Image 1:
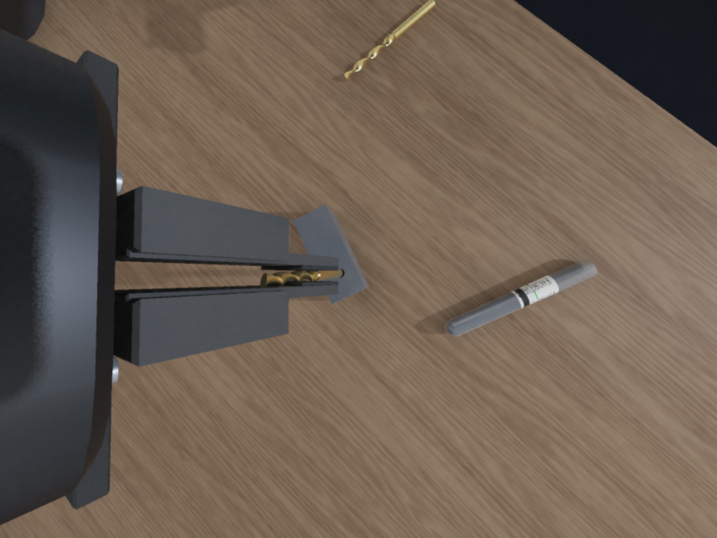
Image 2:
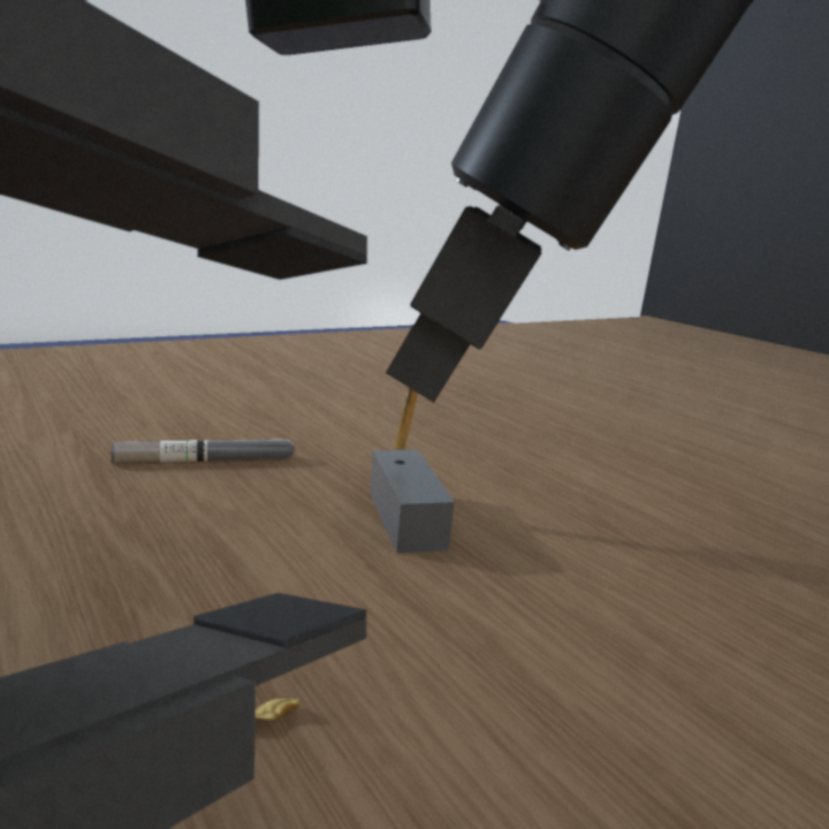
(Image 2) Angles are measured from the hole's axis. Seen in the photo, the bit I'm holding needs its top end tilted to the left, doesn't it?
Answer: Yes
